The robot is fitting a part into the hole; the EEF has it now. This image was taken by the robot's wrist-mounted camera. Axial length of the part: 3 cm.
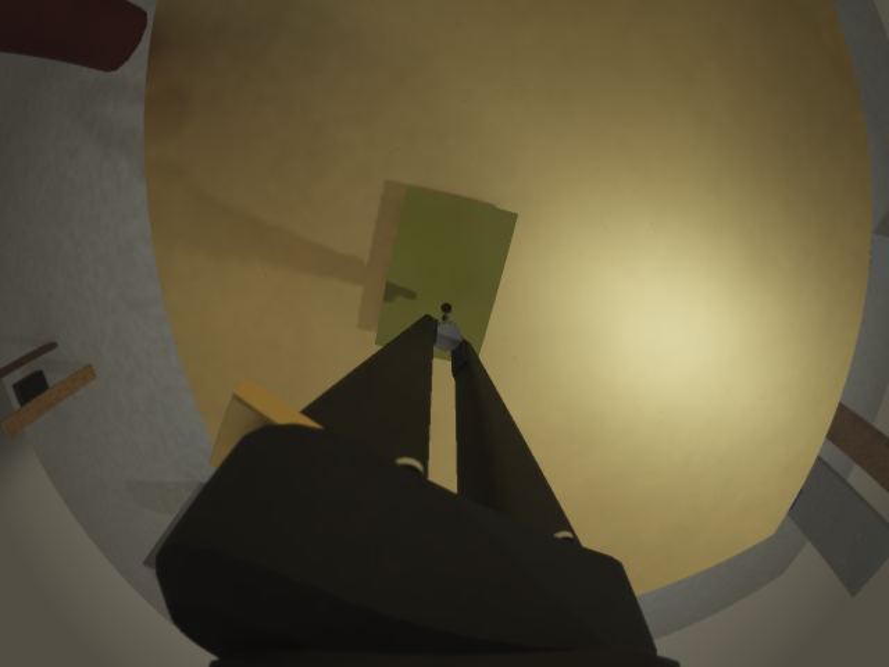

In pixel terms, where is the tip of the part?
(446, 319)

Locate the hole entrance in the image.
(446, 308)

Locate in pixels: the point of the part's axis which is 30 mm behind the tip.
(446, 337)

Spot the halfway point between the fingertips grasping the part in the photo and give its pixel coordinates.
(444, 334)

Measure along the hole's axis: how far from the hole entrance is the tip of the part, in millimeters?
Unclear at this size: roughly 12 to 35 mm. A closer look would help.

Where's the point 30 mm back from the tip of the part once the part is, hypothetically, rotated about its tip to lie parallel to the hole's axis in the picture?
(446, 337)

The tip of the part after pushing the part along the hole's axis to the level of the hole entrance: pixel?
(446, 308)

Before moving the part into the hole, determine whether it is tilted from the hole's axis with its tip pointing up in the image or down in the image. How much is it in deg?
0 deg

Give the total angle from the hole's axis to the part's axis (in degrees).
0 deg

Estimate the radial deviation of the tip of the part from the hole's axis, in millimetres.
0 mm
